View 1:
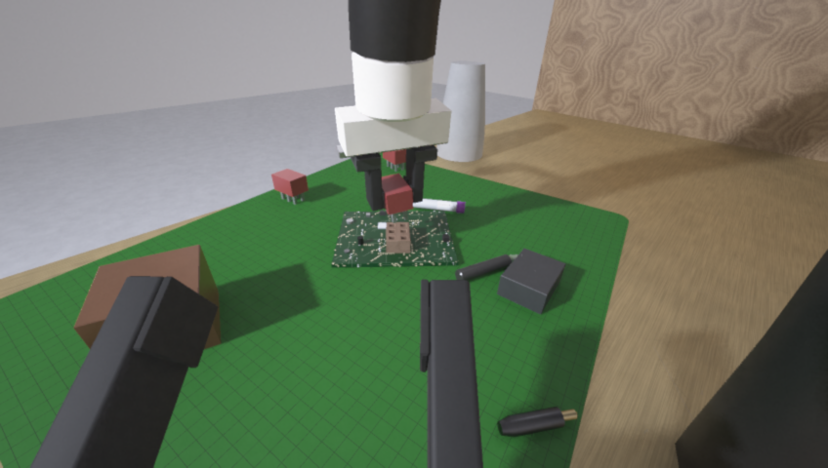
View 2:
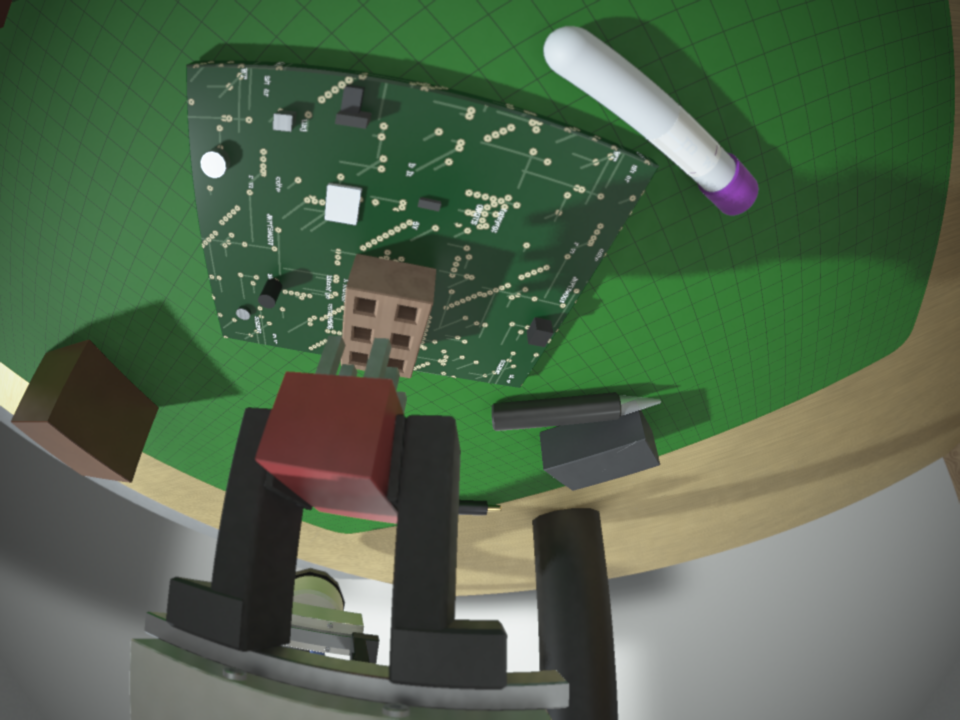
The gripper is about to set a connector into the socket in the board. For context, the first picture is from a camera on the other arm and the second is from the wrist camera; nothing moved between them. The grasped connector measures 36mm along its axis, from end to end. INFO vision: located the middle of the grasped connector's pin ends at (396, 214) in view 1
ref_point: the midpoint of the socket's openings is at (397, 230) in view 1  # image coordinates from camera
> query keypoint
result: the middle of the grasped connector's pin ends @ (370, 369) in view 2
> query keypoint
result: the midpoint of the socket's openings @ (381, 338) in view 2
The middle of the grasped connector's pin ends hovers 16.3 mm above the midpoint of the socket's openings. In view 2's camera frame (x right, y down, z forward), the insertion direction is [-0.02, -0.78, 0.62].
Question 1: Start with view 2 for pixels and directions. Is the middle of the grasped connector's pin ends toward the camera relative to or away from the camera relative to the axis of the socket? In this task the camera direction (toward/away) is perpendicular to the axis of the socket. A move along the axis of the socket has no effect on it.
toward
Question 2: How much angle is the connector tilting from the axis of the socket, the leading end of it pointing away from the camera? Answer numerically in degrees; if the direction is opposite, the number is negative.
-4.4
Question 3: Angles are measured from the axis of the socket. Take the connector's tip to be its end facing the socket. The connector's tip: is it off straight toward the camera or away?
Toward, by 4.4°.
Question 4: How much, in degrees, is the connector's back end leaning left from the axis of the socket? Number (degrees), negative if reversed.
4.7
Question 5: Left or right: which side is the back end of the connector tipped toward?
Left
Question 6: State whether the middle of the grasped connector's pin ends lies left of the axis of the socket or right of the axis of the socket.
left
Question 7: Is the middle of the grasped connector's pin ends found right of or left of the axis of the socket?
left
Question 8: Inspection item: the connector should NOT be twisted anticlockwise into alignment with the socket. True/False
True
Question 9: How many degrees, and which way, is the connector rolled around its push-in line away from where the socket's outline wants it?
17.7° counterclockwise.
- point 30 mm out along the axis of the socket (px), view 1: (397, 205)
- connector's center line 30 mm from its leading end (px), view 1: (393, 188)
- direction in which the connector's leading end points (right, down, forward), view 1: [0.06, 0.79, 0.61]
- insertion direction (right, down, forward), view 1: [-0.02, 0.84, 0.54]
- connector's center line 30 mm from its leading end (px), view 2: (344, 476)
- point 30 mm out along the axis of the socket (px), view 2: (367, 425)
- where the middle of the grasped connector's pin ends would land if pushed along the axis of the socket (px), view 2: (379, 324)
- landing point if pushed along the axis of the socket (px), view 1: (396, 228)
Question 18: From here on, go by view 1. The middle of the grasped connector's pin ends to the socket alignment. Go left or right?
right
